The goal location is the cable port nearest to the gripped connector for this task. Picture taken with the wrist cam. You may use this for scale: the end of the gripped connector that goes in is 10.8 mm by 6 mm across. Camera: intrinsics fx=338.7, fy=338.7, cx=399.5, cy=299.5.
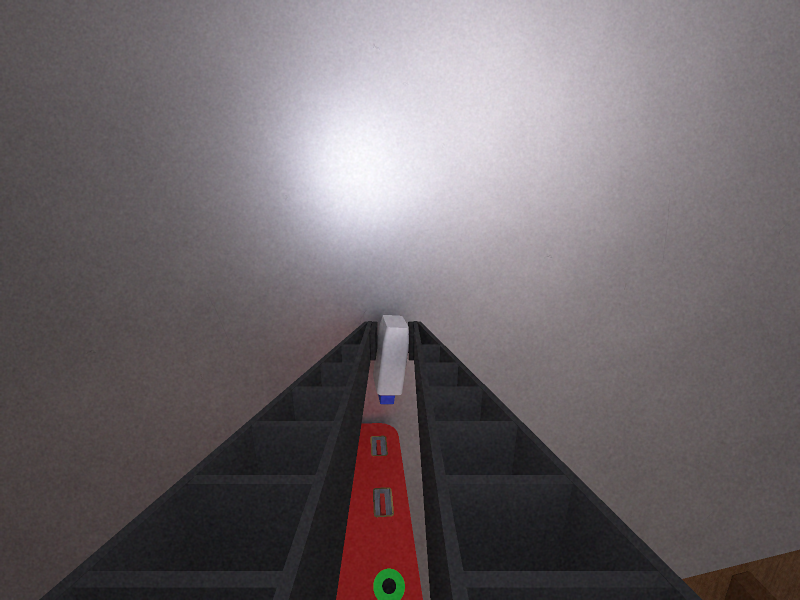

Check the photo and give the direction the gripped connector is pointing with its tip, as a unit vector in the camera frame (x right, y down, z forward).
[-0.13, 0.95, 0.28]
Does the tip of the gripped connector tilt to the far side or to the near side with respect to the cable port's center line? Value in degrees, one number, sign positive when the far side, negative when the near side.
-5
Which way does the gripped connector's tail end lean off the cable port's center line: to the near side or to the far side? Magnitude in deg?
5 degrees to the far side
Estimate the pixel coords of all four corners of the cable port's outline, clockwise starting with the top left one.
(371, 437), (384, 436), (386, 454), (372, 455)
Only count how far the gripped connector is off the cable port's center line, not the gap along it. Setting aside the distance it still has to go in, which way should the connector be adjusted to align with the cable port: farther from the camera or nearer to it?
Farther
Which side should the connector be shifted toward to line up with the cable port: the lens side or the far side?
the far side
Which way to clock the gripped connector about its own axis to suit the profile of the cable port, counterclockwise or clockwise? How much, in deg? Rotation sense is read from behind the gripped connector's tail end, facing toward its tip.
4 degrees clockwise
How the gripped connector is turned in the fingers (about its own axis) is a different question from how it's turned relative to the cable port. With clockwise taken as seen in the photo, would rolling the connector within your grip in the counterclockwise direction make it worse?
Yes
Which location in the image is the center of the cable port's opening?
(378, 445)
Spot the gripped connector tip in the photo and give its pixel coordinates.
(385, 397)
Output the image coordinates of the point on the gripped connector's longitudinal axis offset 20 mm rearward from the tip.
(390, 355)
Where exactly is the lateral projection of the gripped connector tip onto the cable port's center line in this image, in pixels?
(381, 394)
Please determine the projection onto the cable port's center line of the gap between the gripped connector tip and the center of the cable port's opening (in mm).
29
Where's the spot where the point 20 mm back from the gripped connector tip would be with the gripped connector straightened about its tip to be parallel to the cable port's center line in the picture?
(387, 357)
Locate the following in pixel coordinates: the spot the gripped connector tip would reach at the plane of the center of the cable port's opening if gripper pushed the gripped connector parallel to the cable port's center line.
(382, 448)
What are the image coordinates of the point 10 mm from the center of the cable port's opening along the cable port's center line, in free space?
(379, 428)
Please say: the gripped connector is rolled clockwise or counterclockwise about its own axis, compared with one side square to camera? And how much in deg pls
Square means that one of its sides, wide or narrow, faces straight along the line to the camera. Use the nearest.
13 degrees counterclockwise
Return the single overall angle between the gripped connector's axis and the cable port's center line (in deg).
6
